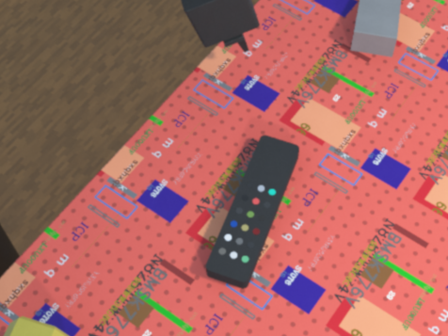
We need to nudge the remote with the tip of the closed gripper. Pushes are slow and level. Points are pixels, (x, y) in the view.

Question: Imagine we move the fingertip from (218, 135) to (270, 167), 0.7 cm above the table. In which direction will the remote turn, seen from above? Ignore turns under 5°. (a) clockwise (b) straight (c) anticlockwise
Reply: a
